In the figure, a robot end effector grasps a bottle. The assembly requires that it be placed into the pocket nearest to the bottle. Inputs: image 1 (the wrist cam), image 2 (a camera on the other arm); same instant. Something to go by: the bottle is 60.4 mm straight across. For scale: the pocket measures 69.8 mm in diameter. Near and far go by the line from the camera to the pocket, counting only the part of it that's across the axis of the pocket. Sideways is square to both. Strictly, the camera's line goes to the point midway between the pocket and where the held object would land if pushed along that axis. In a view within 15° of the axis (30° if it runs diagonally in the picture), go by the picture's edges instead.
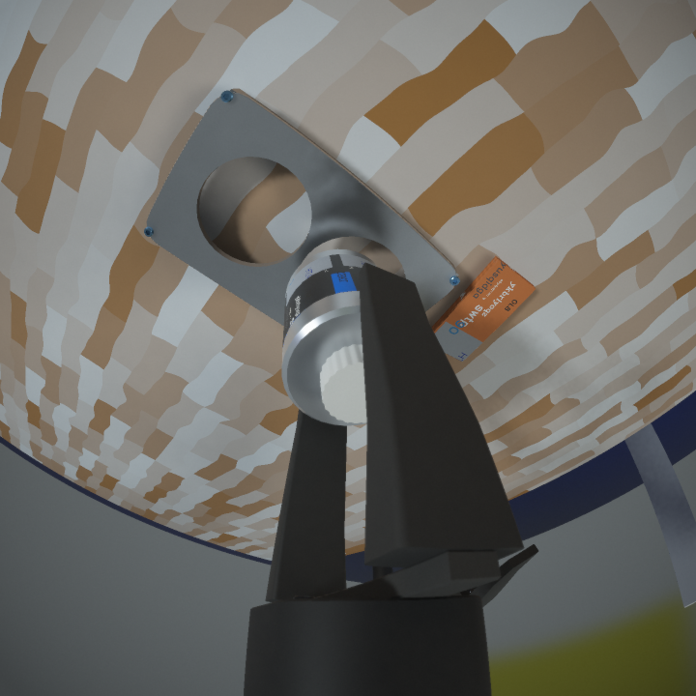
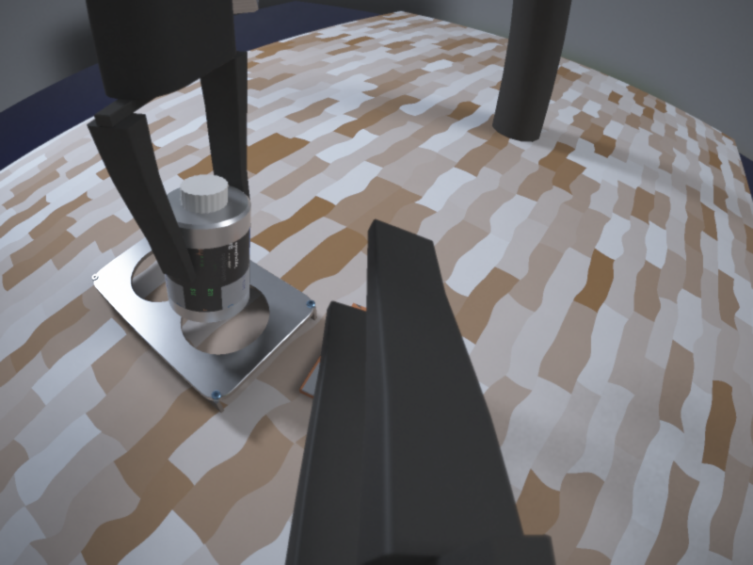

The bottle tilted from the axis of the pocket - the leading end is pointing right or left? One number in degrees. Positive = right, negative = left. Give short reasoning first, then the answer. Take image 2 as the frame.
Leading end at (209,296)
50 mm back along its center line: (205,237)
If it were straight, that would be at (192,245)
The difference has a component of 14.8 px right
At about 1.51 px/mm, that's 14.8 / 1.51 = 9.8 mm
Its back end leans asin(9.8 / 50) = 11° that way, so its leading end points left
Answer: -11

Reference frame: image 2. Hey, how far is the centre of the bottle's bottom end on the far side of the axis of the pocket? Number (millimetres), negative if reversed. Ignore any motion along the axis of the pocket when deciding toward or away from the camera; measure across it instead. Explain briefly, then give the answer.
Image 2: leading end at (209,296), pocket at (224,315)
Image 1: leading end at (337,297), pocket at (351,286)
Let g be the gap along the axis, d the offset away from image 2's camera, and s the offset to the right in image 2
s ≈ -6.1 mm
In image 2 it looks 16.7 mm out along the axis: 0.65 g + 0.76 d + 0.01 s = 16.7
In image 1 it looks 6.5 mm out along the axis: 0.53 g - 0.78 d - 0.32 s = 6.5
Solving: g = 18.2 mm, d = 6.5 mm
Answer: 6.5

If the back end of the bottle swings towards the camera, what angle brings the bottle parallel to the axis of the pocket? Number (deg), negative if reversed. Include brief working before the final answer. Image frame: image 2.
Leading end at (209,296)
50 mm back along its center line: (205,237)
If it were straight, that would be at (192,245)
The difference has a component of 4.9 px farther from the camera
At about 0.97 px/mm, that's 4.9 / 0.97 = 5.1 mm
Its back end leans asin(5.1 / 50) = 6° that way, so its leading end points closer to the camera
Answer: 6

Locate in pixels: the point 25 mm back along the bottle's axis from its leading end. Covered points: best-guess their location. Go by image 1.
(342,317)

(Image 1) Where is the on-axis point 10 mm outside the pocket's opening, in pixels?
(351,295)

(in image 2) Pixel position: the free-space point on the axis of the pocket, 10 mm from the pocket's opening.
(221,306)

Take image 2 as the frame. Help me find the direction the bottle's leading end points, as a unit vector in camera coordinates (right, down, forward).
[-0.18, 0.79, 0.59]

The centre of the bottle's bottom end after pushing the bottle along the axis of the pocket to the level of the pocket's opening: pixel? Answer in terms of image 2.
(214,311)

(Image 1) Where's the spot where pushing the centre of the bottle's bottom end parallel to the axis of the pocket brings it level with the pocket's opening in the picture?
(338,281)
